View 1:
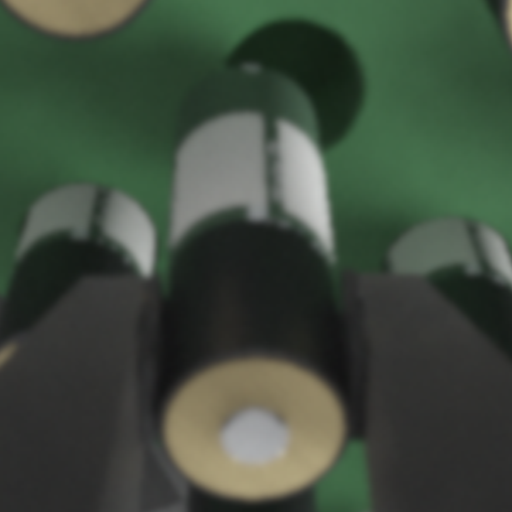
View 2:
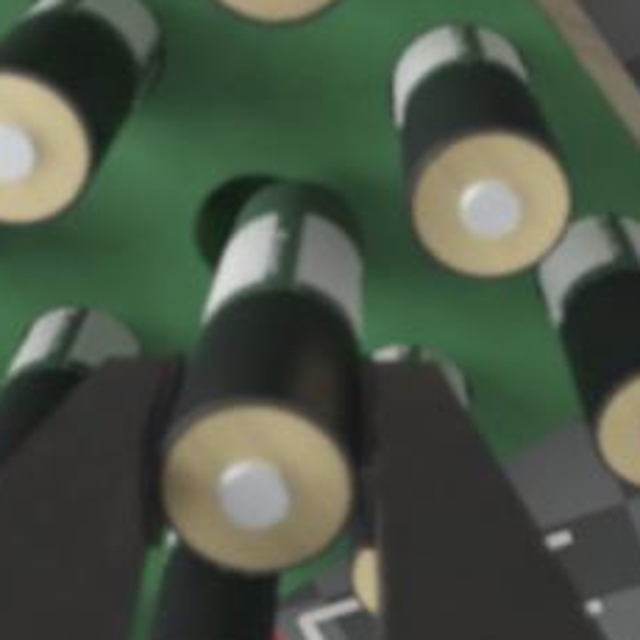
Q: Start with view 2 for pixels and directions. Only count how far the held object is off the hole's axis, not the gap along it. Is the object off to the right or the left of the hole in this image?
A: The right
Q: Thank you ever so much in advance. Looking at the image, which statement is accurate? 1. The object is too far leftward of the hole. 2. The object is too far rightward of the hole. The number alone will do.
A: 2
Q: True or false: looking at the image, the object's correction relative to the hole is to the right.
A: False
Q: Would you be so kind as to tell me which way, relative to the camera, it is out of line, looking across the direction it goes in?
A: Toward the camera
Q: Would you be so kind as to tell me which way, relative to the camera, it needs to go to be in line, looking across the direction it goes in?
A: Away from the camera
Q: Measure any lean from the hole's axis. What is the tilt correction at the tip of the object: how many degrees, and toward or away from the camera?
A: 5.0° toward the camera
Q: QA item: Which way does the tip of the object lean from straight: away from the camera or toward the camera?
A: The tip leans 5.0° away from the camera.
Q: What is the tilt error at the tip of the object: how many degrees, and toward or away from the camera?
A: 5.0° away from the camera
